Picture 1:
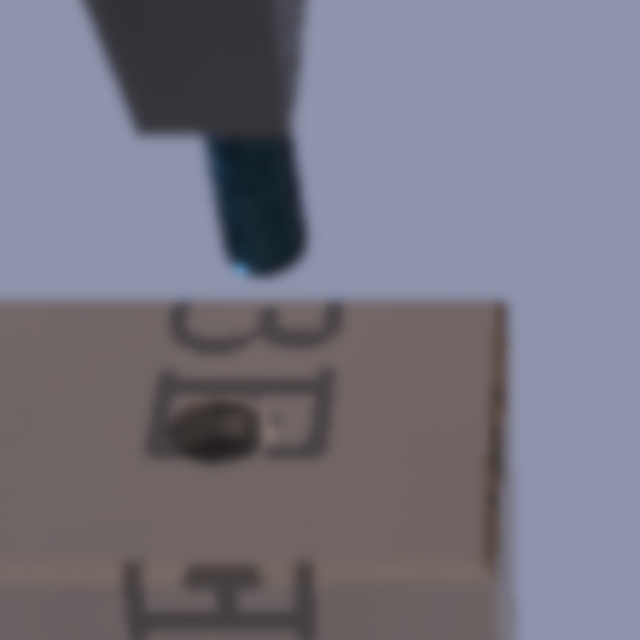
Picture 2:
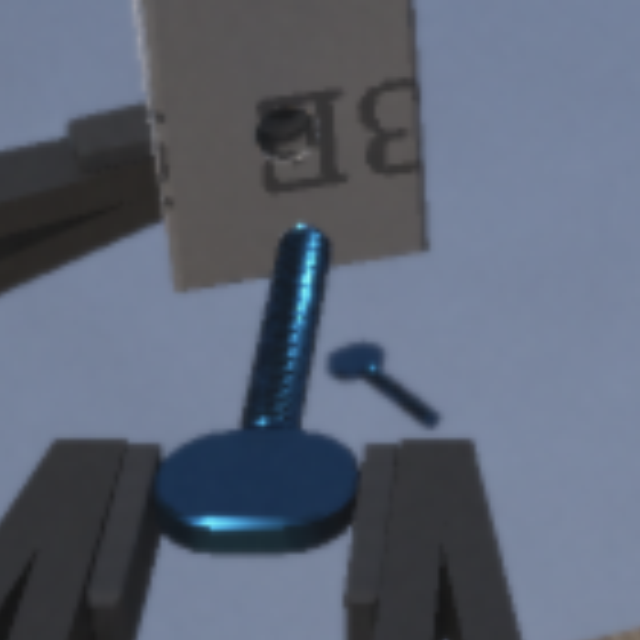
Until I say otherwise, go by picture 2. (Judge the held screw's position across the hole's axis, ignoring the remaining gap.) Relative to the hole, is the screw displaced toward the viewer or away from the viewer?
Away from the viewer
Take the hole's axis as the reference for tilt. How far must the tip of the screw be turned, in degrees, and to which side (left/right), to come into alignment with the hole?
14 degrees, left
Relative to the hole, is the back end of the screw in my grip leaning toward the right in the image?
No
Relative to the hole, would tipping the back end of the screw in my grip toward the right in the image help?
Yes
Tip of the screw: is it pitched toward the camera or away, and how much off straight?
Away, 3°
